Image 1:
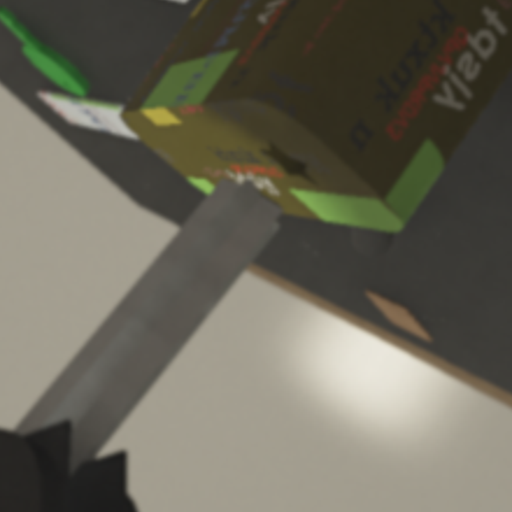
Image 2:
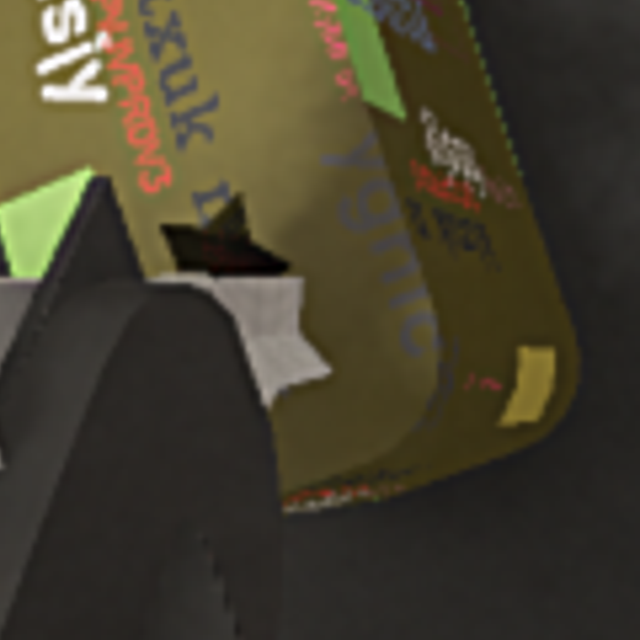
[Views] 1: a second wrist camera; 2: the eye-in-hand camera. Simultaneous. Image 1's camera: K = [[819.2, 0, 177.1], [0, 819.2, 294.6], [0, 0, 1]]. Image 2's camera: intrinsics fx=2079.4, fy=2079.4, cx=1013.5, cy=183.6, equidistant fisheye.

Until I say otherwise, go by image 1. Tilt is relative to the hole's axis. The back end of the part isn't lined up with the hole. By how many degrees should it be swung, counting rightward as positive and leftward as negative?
+4°

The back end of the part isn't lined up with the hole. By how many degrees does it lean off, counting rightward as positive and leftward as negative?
-4°

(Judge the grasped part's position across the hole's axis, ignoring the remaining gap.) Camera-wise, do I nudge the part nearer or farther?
farther

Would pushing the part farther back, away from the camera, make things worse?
No

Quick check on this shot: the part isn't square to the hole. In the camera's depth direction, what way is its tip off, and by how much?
Away from the camera, 8°

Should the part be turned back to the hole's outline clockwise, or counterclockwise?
counterclockwise

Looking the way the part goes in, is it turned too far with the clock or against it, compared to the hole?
With it

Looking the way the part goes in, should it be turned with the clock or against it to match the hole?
Against it
